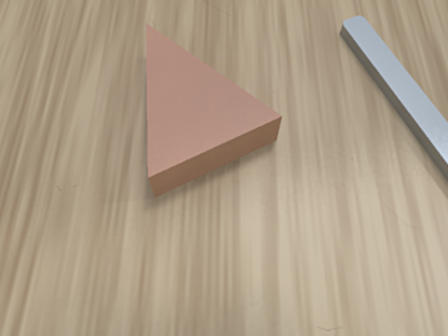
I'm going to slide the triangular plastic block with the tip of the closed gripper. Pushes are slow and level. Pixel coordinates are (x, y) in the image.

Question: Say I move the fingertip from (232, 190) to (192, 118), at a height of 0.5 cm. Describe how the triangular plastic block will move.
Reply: It slides along with almost no turn.
